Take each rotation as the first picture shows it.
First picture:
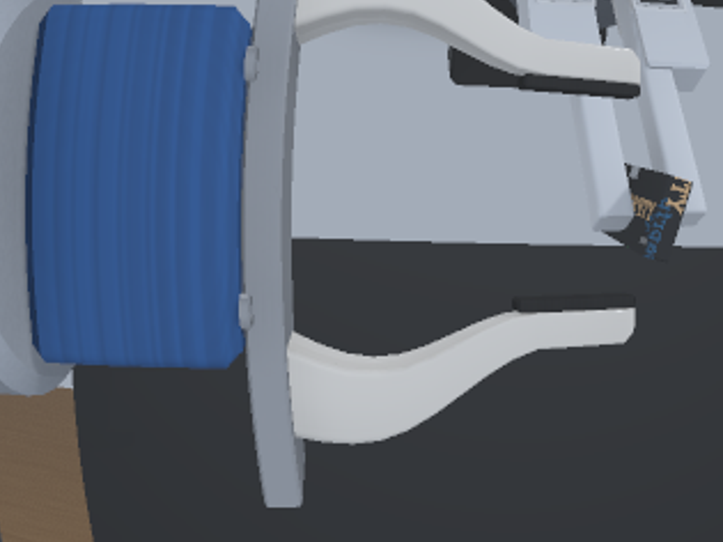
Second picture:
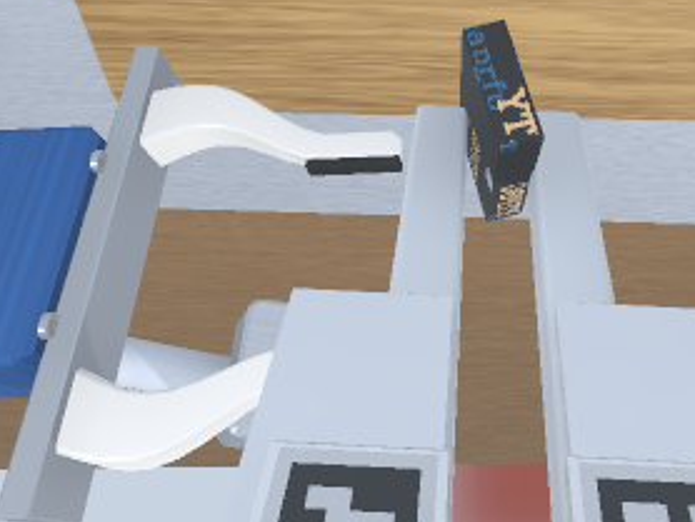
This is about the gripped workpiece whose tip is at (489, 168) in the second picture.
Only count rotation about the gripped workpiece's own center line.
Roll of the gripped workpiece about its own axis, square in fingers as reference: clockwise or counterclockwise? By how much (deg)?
18 degrees clockwise
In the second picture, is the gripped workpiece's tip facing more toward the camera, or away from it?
away
